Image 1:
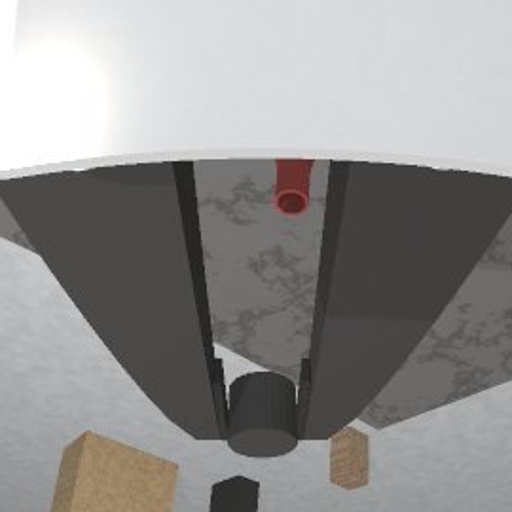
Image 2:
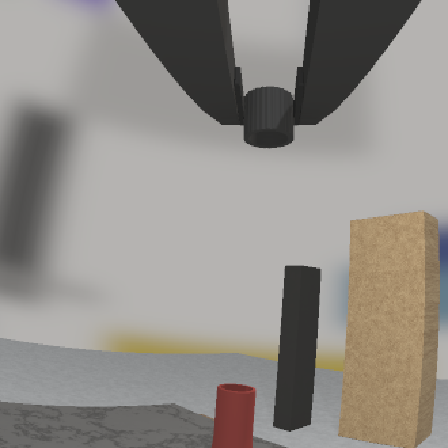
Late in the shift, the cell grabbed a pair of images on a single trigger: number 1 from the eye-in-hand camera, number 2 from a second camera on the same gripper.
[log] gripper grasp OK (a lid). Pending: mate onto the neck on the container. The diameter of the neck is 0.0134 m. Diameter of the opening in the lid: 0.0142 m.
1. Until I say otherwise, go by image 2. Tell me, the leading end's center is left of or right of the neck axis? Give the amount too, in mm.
4.0 mm right

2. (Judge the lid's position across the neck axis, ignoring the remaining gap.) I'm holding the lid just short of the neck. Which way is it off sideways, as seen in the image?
Right.

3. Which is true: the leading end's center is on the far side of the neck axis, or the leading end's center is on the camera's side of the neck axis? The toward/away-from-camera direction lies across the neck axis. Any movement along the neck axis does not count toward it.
camera's side

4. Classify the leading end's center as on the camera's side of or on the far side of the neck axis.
camera's side

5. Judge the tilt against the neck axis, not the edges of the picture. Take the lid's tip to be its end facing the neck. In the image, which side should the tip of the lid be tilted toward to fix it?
Left

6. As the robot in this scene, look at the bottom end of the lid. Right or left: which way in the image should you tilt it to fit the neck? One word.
left
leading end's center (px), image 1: (262, 389)
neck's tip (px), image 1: (291, 203)
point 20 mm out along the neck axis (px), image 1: (289, 237)
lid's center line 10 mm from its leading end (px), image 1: (262, 421)
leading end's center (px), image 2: (268, 139)
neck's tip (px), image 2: (236, 387)
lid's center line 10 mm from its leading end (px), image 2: (268, 114)
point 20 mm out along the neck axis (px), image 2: (241, 333)
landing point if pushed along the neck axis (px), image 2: (248, 394)
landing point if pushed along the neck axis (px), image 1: (280, 186)
